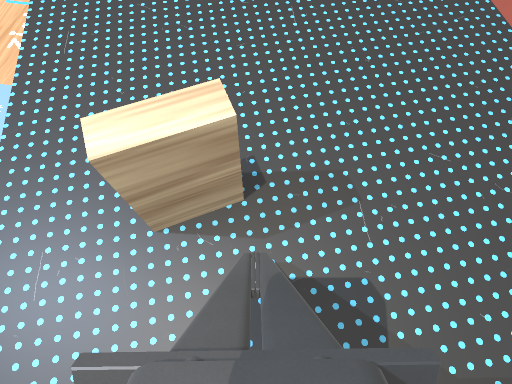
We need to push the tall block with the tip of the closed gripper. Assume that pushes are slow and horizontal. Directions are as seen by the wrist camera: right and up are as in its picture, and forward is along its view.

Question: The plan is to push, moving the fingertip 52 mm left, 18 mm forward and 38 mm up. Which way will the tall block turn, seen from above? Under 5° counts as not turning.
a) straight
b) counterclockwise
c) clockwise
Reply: c

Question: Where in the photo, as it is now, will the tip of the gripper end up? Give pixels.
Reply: [167, 185]

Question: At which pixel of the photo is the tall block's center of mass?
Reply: [181, 168]

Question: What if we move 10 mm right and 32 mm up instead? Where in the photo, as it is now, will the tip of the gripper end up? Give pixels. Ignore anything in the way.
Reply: [274, 196]

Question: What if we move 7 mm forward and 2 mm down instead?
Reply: [255, 257]
